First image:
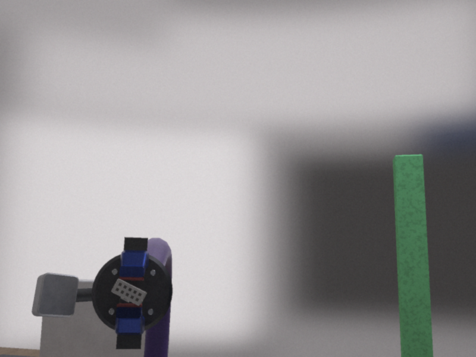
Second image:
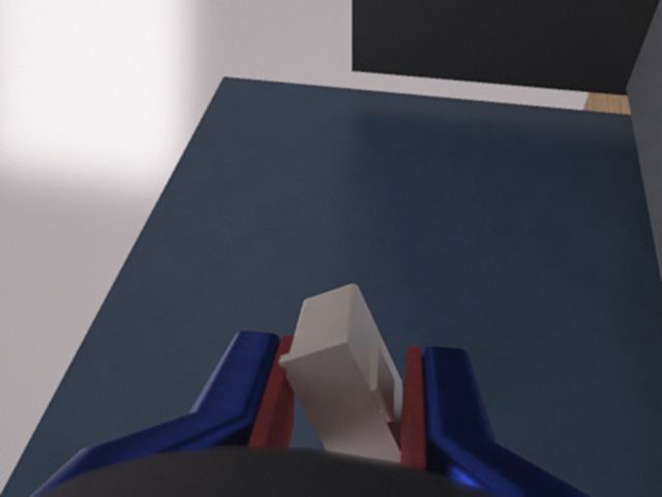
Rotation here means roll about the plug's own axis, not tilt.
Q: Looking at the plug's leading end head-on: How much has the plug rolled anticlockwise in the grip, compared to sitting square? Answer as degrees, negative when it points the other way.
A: -25
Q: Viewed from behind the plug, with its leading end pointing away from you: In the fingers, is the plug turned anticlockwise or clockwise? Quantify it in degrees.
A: Anticlockwise, 25°
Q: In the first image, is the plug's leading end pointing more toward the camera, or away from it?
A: Toward
